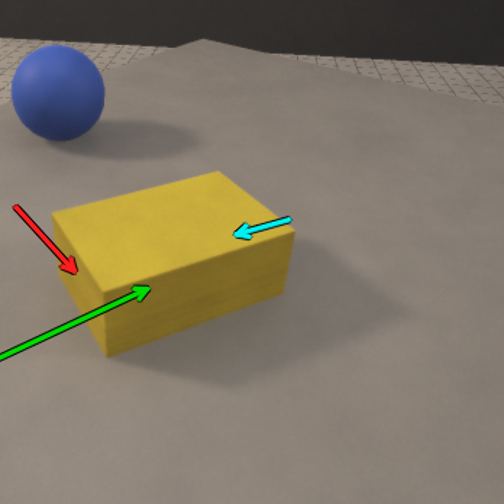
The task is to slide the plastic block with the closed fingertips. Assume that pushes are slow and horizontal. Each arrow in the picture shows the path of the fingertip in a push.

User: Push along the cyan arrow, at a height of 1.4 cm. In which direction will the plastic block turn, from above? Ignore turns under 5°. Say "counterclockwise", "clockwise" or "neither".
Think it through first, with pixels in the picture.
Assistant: The push goes from (288, 219) to (236, 234).
In the picture, it goes mostly left.
The center of mass is at (169, 253).
The push's line passes through the center of mass.
Pushing left, through the center of mass, slides it with almost no turn.
Answer: neither
